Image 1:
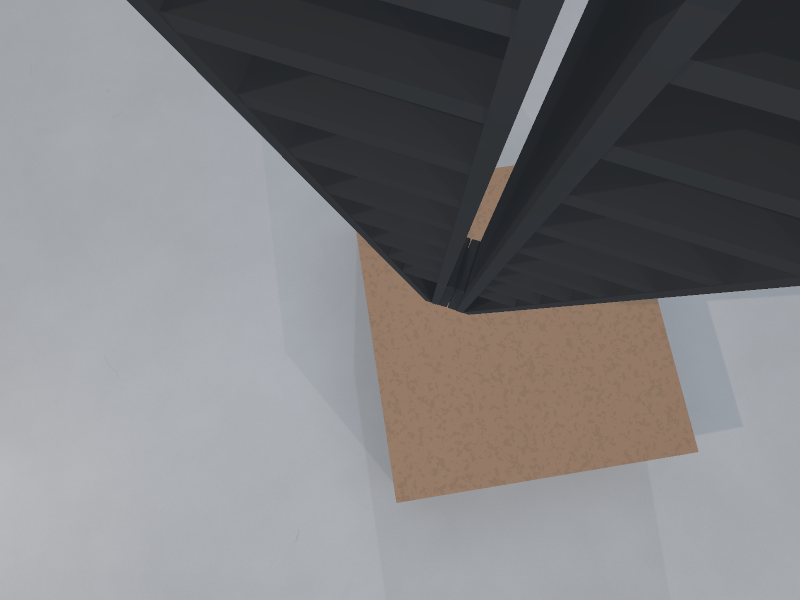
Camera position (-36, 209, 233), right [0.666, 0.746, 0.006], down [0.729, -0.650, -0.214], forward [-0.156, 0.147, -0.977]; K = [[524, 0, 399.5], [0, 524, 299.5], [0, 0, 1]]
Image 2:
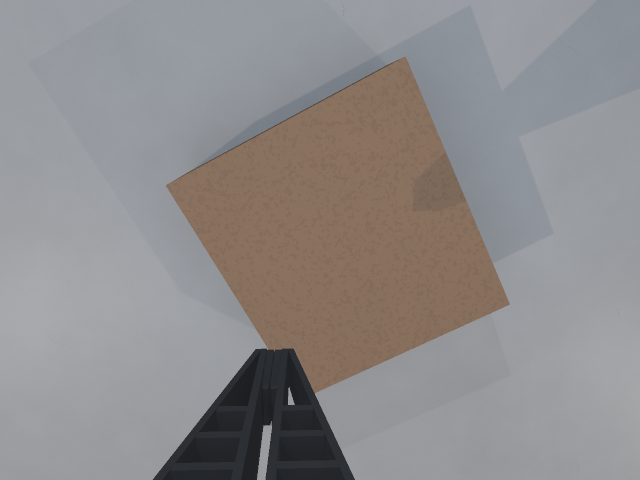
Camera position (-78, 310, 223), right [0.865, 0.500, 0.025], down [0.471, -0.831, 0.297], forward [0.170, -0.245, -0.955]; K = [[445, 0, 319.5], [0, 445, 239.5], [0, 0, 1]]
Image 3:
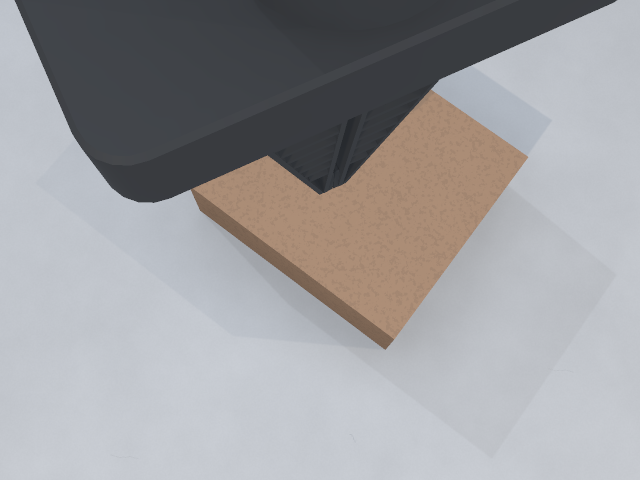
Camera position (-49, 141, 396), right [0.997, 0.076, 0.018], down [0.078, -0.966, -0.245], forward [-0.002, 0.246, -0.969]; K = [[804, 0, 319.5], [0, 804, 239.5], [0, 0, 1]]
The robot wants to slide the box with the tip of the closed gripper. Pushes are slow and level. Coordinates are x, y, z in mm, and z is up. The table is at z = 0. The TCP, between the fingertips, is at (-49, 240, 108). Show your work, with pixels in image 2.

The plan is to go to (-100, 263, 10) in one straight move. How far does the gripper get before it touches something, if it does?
Path of the gripper's tip: (275, 366) to (218, 166)
Height above the table: 108 mm to 10 mm
After 77 mm, a finger hits the box at (231, 198).
Answer: About 77 mm
